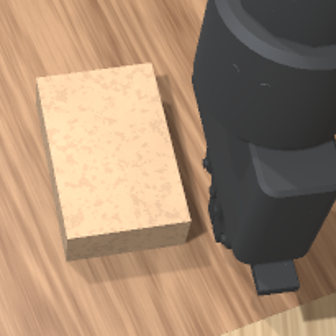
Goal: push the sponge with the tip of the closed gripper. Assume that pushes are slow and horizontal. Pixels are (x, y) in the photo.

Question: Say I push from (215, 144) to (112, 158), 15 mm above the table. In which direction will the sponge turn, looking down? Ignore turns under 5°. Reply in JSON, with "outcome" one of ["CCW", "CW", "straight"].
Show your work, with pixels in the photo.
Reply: In the photo, it goes mostly left.
The center of mass is at (109, 160).
The push's line passes through the center of mass.
Pushing left, through the center of mass, slides it with almost no turn.
Answer: {"outcome": "straight"}
